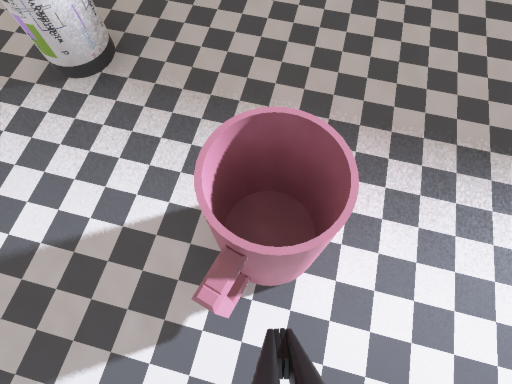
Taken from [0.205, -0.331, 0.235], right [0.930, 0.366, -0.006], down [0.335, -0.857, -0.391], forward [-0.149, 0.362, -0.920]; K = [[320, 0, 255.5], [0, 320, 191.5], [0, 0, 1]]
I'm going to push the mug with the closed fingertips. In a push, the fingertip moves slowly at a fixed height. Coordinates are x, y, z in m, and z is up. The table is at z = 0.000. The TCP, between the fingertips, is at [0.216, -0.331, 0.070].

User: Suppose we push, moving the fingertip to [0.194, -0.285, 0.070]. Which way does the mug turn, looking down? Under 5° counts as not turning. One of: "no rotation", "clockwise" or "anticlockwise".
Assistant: no rotation

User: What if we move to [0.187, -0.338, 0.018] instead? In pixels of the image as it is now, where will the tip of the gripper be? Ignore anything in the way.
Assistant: [226, 327]
